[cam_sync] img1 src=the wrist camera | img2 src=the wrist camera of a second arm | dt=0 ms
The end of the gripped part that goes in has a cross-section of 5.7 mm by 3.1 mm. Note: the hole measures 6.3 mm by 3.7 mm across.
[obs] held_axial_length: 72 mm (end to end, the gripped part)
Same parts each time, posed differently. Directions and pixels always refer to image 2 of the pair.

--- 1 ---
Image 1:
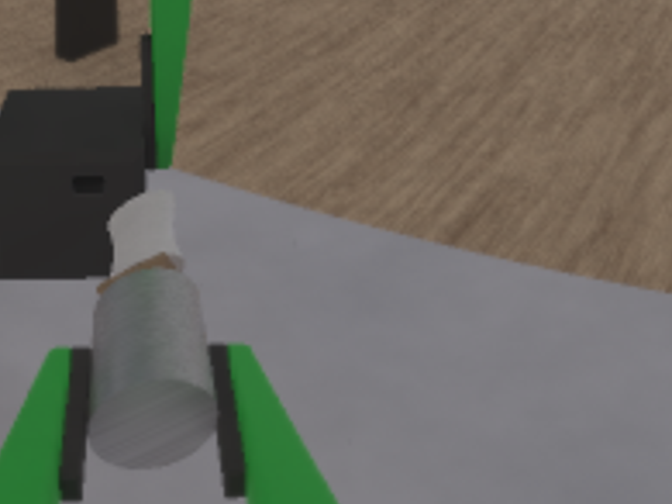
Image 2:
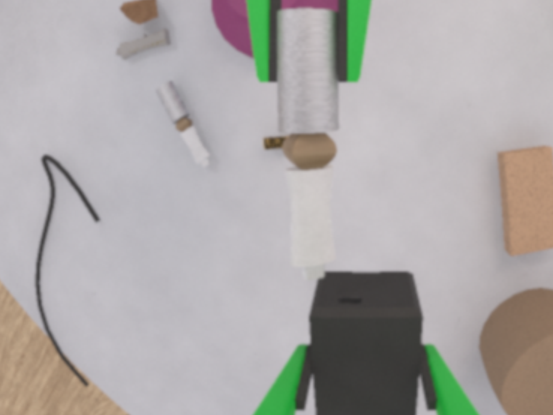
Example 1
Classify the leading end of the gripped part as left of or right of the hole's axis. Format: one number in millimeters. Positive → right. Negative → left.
-9.9
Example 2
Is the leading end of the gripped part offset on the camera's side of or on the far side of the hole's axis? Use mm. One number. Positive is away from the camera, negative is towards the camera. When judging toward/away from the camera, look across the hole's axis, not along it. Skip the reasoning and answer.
1.9
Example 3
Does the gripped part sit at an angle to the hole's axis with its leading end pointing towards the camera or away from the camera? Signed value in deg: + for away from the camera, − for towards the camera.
0
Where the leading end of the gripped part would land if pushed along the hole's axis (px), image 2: (314,297)
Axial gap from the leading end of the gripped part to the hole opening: 6.8 mm

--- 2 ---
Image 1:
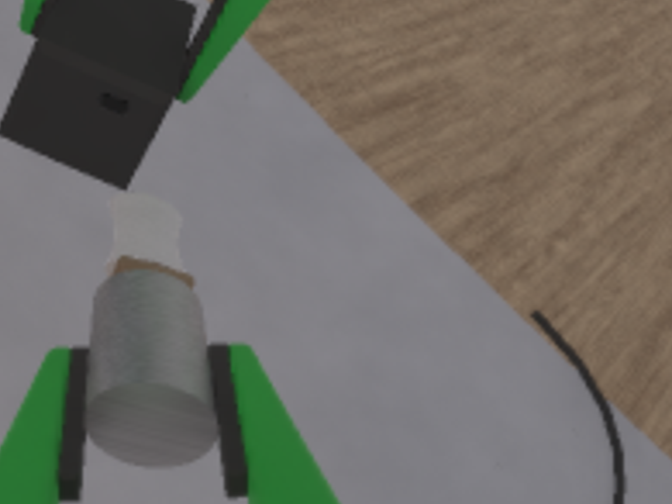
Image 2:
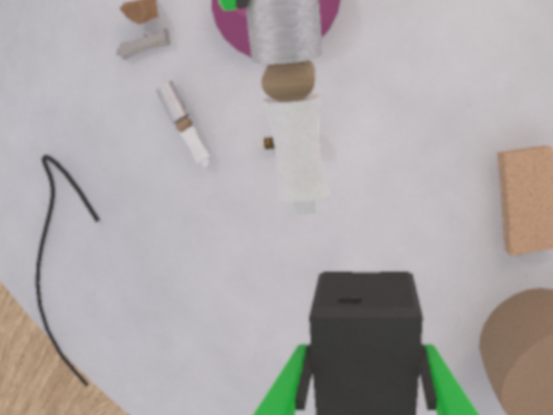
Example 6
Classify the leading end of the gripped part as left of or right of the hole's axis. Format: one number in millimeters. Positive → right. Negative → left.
-11.4
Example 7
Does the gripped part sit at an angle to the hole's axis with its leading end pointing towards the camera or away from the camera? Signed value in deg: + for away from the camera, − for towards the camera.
16
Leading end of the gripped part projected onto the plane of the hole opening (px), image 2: (309,300)
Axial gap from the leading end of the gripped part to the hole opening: 27.1 mm

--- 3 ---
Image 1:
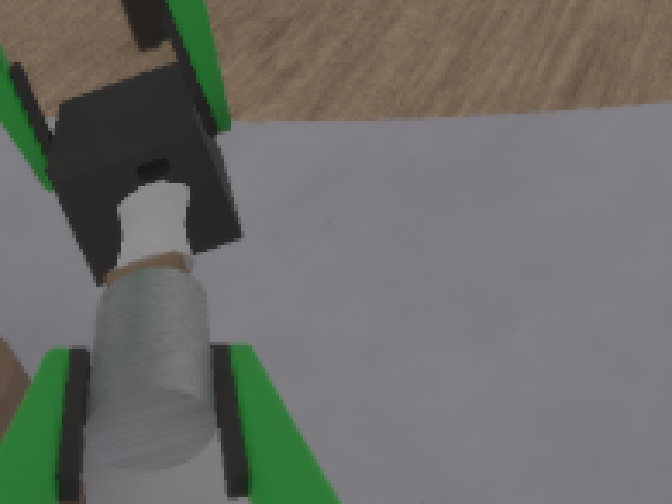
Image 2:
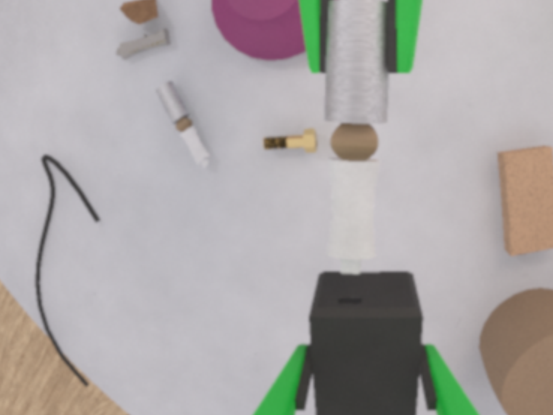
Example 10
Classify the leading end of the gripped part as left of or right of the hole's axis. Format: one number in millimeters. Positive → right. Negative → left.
0.3
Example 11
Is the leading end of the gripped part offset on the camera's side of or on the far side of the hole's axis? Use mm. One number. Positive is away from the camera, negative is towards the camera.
0.1
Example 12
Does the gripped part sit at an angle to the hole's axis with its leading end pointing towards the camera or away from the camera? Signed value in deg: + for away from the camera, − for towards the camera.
-1
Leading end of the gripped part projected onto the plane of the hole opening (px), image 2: (350,299)
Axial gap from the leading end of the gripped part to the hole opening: 9.2 mm

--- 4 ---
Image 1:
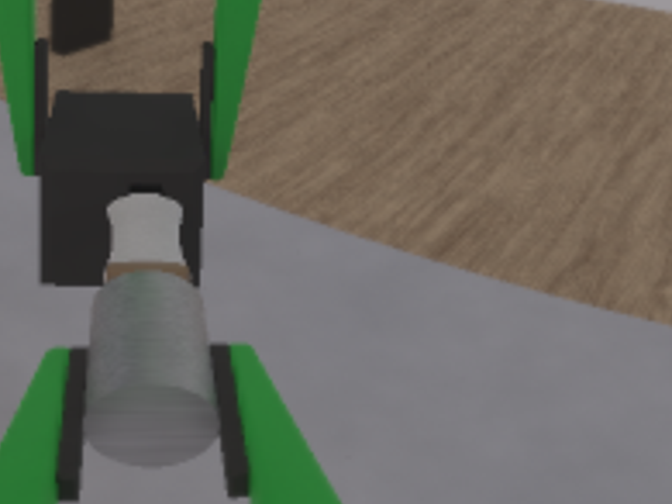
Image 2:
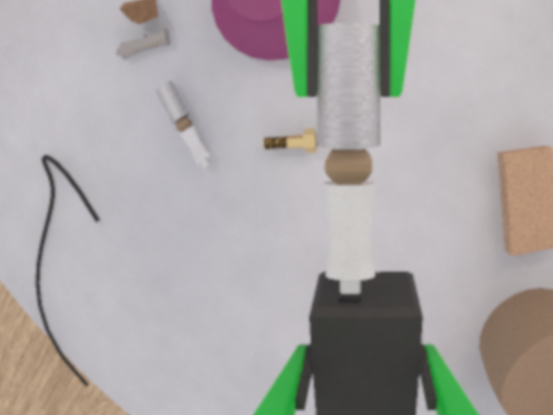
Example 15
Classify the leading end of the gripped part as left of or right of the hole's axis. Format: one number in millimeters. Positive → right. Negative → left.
0.2
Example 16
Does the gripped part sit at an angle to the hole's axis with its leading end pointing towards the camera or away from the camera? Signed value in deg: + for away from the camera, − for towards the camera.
0
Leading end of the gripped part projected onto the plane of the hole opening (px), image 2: (350,300)
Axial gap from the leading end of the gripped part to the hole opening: 3.0 mm

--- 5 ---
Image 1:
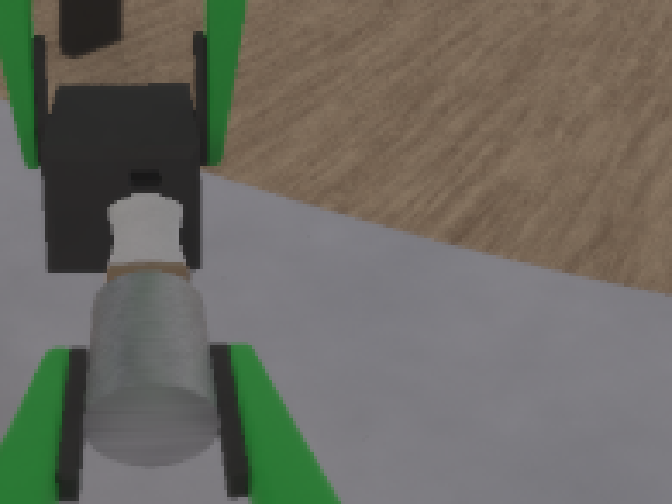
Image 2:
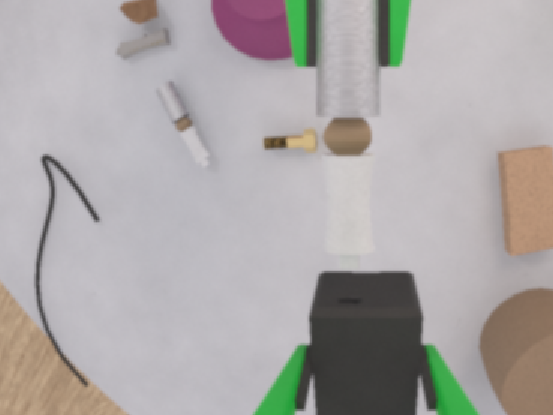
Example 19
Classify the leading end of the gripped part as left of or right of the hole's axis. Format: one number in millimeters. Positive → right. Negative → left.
0.0
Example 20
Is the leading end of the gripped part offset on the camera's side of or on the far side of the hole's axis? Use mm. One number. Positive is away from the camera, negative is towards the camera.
0.0
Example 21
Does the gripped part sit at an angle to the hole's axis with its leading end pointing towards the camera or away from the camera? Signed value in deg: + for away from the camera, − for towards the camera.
0
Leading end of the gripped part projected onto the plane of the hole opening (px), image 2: (349,300)
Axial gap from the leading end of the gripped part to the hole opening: 10.7 mm

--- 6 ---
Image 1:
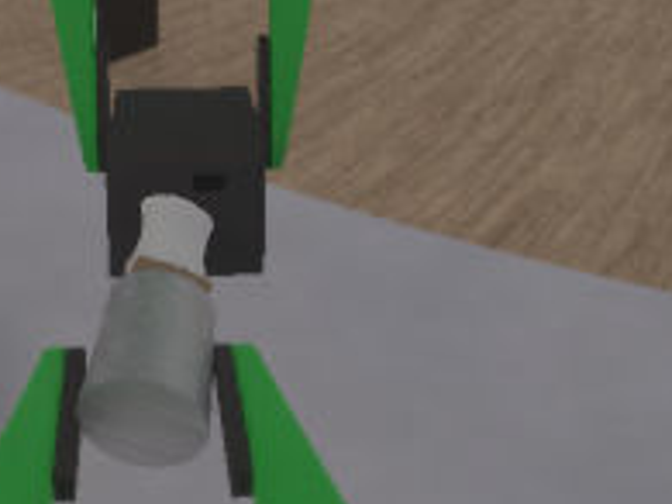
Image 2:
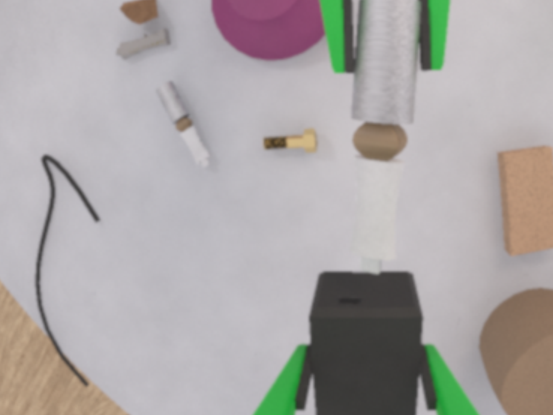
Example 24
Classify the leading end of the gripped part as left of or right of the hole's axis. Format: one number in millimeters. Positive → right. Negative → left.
5.9
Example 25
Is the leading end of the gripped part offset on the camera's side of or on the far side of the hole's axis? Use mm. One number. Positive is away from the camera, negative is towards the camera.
0.2
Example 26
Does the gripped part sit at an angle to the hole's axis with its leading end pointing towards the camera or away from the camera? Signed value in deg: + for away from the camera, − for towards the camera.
1
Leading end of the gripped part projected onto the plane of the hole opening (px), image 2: (370,299)
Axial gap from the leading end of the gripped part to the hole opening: 9.5 mm
